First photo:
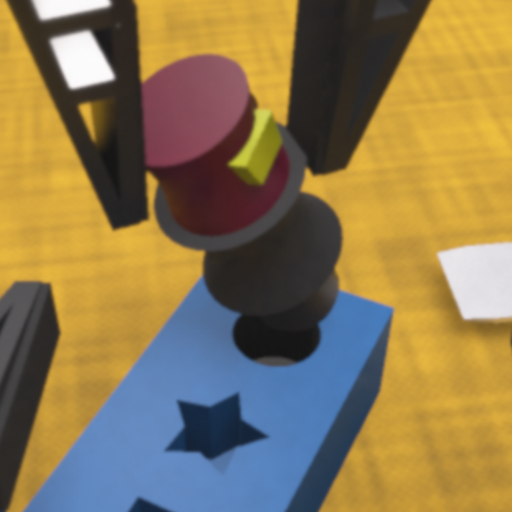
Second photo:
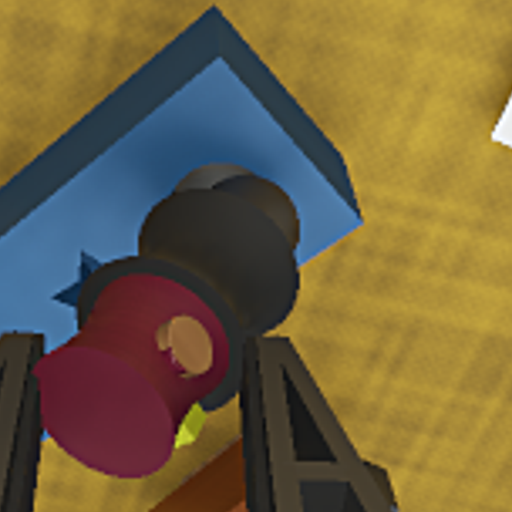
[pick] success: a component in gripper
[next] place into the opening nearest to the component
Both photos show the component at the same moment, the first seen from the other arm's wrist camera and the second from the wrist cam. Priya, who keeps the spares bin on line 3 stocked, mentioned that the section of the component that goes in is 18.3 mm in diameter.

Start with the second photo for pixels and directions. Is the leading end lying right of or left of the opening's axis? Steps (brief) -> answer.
Leading end at (255, 216), opening at (219, 209)
Gap along the axis ≈ 6.3 mm
Pushed straight in, it lands at (253, 199)
Its miss has a component of 34.8 px right
Scale that way ≈ 5.59 px/mm
Offset = 34.8 / 5.59 = 6.2 mm
=> Right

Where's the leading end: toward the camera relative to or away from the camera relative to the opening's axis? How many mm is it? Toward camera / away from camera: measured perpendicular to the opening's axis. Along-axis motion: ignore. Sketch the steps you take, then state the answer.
The second photo: leading end at (255, 216), opening at (219, 209)
The first photo: leading end at (300, 298), opening at (276, 333)
Let g be the gap along the axis, d the offset away from the second photo's camera, and s the offset to the right in the second photo
s ≈ 6.2 mm
In the second photo it looks 1.8 mm out along the axis: 0.47 g + 0.88 d - 0.03 s = 1.8
In the first photo it looks 7.5 mm out along the axis: 0.68 g - 0.6 d + 0.41 s = 7.5
Solving: g = 6.3 mm, d = -1.1 mm
=> 1.1 mm toward

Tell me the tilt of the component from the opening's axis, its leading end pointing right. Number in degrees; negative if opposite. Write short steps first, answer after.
Leading end at (255, 216)
50 mm back along its center line: (129, 377)
If it were straight, that would be at (277, 387)
The difference has a component of 147.7 px left
At about 7.1 px/mm, that's 147.7 / 7.1 = 20.8 mm
Its rear end leans asin(20.8 / 50) = 25° that way, so its leading end points right
=> 25

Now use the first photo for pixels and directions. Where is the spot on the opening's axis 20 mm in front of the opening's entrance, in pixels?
(279, 262)

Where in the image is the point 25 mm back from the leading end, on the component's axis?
(257, 230)

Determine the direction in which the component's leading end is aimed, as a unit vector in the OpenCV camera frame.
[0.40, 0.49, 0.77]

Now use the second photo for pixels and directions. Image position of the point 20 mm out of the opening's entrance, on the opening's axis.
(223, 265)

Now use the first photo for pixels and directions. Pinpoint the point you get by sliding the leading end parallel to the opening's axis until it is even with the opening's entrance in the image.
(298, 319)
